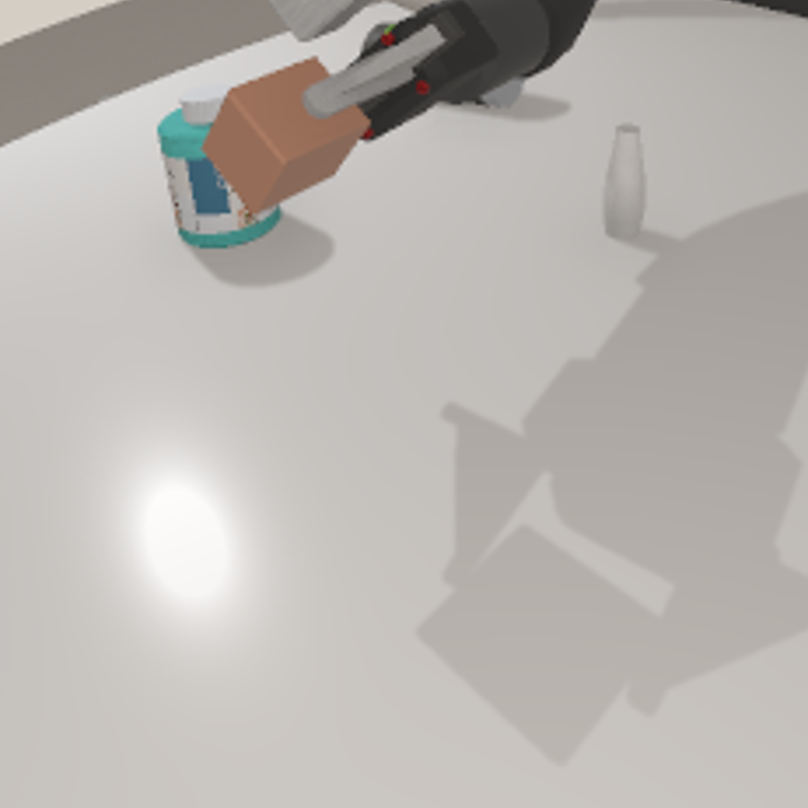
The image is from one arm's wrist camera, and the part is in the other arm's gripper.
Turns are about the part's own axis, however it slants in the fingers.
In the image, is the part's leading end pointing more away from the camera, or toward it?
toward

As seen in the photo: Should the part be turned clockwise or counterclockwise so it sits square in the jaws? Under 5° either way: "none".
clockwise
